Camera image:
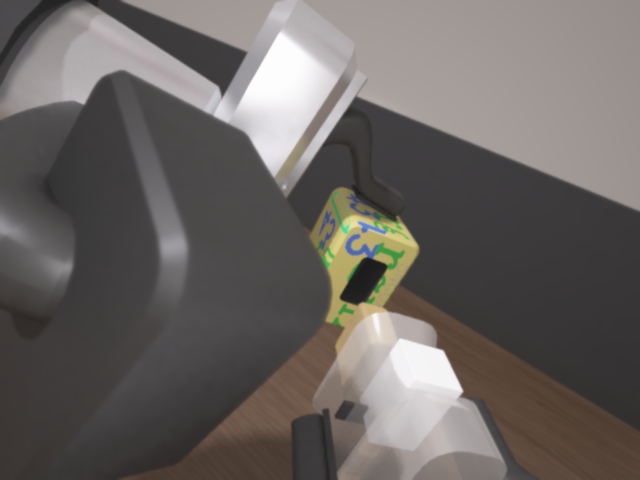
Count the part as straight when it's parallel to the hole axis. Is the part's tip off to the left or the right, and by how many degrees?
The right, 2°
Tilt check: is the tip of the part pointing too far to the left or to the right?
right
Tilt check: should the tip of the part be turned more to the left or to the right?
left
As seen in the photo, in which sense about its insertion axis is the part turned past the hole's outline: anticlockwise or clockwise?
anticlockwise
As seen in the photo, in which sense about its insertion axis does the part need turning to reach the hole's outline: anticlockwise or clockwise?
clockwise
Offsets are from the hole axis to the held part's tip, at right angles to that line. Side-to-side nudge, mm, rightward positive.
6 mm
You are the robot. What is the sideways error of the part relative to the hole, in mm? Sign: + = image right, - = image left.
-6 mm
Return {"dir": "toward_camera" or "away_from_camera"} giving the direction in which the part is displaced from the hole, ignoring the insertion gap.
{"dir": "toward_camera"}
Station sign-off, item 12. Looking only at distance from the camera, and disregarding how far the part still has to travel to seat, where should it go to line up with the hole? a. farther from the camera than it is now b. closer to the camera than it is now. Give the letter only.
a
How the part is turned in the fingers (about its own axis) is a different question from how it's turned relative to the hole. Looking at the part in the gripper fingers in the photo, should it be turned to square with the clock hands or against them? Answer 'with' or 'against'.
against
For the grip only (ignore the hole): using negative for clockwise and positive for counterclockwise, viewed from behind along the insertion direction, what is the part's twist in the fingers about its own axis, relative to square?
-26°
